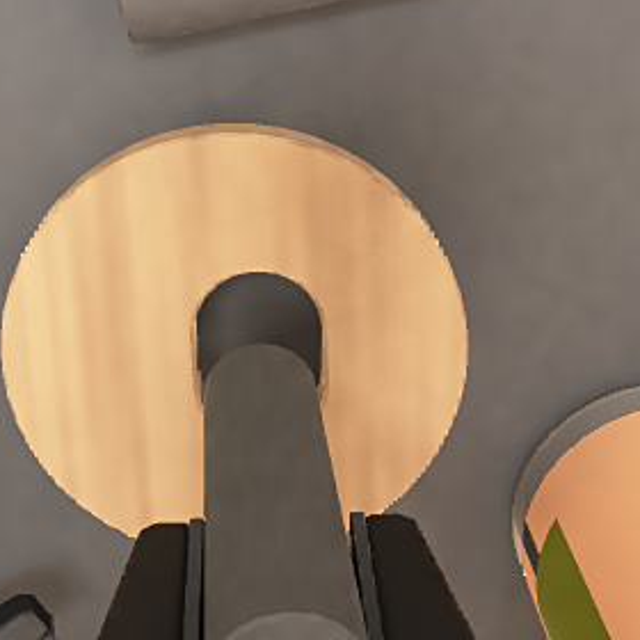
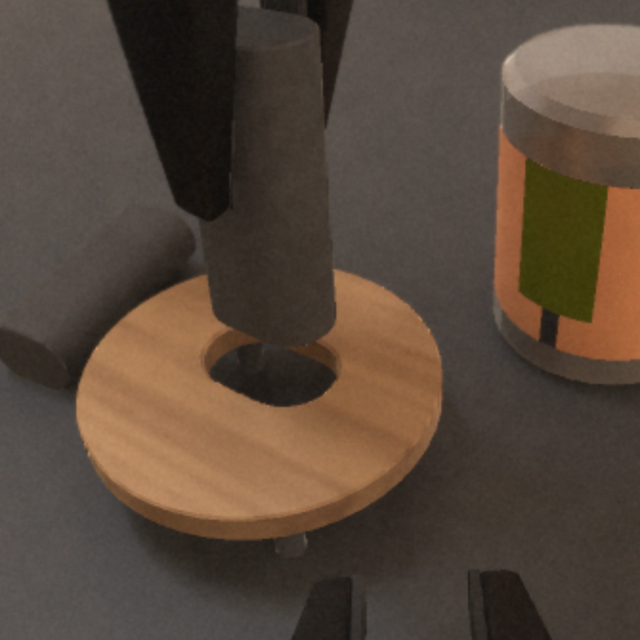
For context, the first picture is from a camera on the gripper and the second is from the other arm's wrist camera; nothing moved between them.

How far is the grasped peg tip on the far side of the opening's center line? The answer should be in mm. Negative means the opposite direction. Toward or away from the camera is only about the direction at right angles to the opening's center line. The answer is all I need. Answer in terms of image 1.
2.4
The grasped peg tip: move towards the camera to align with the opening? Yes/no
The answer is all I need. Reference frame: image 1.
Yes
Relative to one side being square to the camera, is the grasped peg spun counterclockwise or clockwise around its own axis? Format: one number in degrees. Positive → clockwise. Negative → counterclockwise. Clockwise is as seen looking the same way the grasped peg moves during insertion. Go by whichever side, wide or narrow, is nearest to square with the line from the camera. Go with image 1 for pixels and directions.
2
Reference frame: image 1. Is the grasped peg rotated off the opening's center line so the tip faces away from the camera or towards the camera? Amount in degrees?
0 degrees
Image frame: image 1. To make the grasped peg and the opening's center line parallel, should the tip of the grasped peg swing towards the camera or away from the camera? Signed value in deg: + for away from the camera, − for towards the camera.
0
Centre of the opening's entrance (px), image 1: (259, 359)
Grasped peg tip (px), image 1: (261, 422)
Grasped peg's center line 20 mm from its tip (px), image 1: (272, 526)
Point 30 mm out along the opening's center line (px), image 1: (264, 500)
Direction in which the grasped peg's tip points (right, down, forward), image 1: [-0.02, -0.25, 0.97]
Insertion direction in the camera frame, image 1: [0.02, -0.25, 0.97]
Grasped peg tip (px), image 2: (273, 312)
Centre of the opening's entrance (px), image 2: (269, 360)
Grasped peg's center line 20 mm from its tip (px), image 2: (260, 198)
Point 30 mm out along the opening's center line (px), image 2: (245, 202)
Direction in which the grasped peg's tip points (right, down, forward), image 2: [0.03, 0.83, 0.56]
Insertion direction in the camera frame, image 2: [0.04, 0.81, 0.59]
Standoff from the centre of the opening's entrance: 11.0 mm
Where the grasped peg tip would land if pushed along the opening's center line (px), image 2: (281, 366)
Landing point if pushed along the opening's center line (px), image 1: (260, 376)
